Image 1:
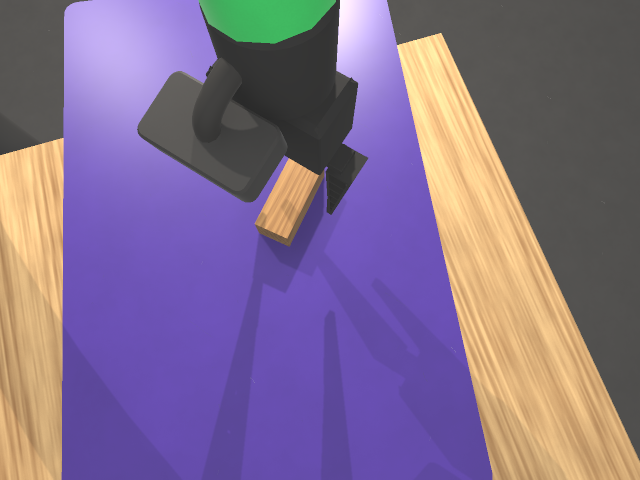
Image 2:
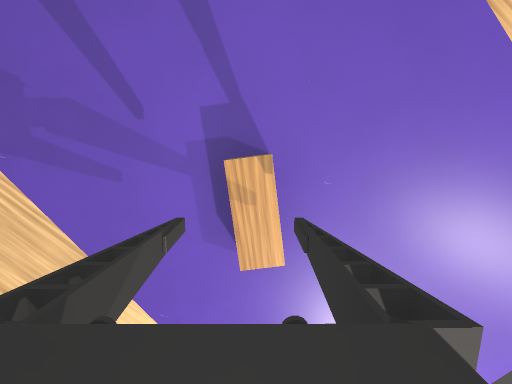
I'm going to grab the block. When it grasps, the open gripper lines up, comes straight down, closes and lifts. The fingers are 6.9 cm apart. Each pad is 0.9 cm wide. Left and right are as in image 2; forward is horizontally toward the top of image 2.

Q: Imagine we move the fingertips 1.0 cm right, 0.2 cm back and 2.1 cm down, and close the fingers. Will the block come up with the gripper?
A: No
